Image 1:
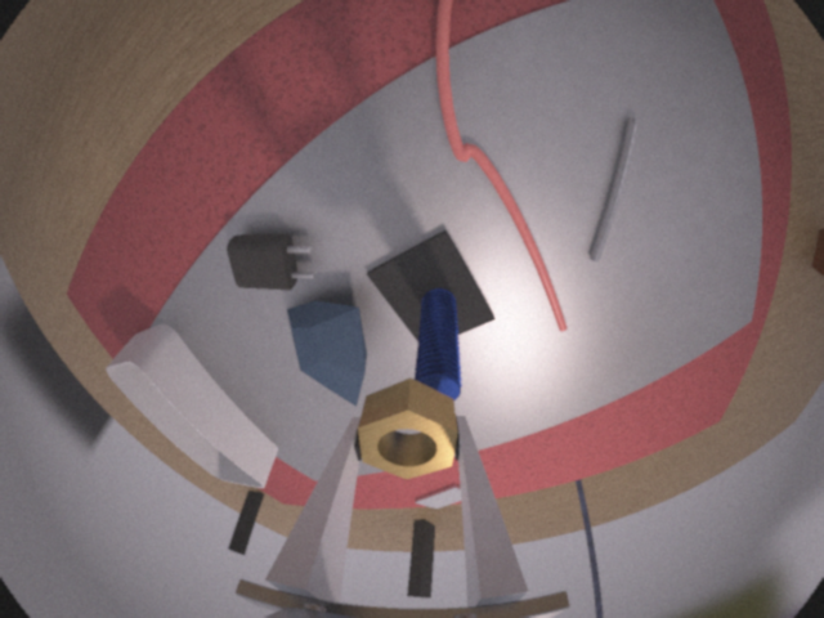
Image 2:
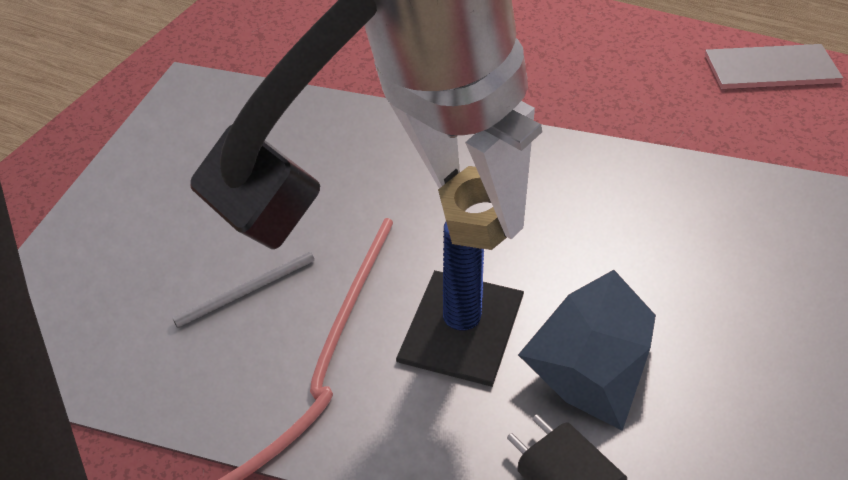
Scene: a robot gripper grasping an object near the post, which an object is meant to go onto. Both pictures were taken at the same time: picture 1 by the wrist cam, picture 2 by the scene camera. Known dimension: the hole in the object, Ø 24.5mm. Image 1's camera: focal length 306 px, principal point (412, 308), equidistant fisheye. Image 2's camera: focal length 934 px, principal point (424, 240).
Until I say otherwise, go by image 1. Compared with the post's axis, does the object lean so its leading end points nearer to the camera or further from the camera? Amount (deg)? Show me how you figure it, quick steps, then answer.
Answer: Leading end at (409, 415)
20 mm back along its center line: (407, 448)
If it were straight, that would be at (405, 453)
The difference has a component of 4.4 px nearer to the camera
At about 1.12 px/mm, that's 4.4 / 1.12 = 3.9 mm
Its tail end leans asin(3.9 / 20) = 11° that way, so its leading end points further from the camera
=> 11° further
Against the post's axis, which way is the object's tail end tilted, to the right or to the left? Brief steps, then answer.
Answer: Leading end at (409, 415)
20 mm back along its center line: (407, 448)
If it were straight, that would be at (405, 453)
The difference has a component of 2.0 px to the right
At about 2.43 px/mm, that's 2.0 / 2.43 = 0.8 mm
Its tail end leans asin(0.8 / 20) = 2° that way, so its leading end points to the left
=> right
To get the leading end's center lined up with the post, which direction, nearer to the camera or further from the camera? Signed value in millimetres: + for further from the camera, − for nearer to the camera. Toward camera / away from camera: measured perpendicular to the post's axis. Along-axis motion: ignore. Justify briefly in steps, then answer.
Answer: Image 1: leading end at (409, 415), post at (437, 392)
Image 2: leading end at (482, 219), post at (464, 226)
Let g be the gap along the axis, d the offset away from image 1's camera, and s the offset to the right in image 1
s ≈ -12.4 mm
In image 1 it looks 11.3 mm out along the axis: 0.77 g + 0.64 d + 0.03 s = 11.3
In image 2 it looks 10.0 mm across the axis (right is positive): 0.74 d - 0.67 s = 10.0
Solving: g = 13.3 mm, d = 2.3 mm
=> -2.3
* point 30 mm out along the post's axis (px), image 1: (435, 446)
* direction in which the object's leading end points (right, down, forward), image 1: [0.03, -0.40, 0.92]
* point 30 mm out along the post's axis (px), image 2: (465, 186)
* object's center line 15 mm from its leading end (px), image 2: (478, 201)
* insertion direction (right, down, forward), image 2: [0.01, 0.70, 0.71]
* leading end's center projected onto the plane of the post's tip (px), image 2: (482, 237)
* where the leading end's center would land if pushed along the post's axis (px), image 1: (411, 393)
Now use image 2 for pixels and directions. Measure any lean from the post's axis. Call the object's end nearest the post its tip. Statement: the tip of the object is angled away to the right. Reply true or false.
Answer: true
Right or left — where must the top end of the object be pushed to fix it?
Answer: It must be pushed to the right.
